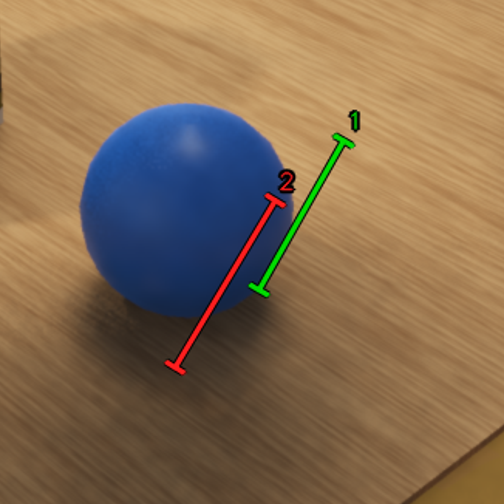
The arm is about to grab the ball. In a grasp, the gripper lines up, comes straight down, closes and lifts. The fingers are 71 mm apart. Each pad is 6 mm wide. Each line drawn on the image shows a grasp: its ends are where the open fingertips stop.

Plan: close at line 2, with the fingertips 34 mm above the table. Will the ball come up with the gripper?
No.
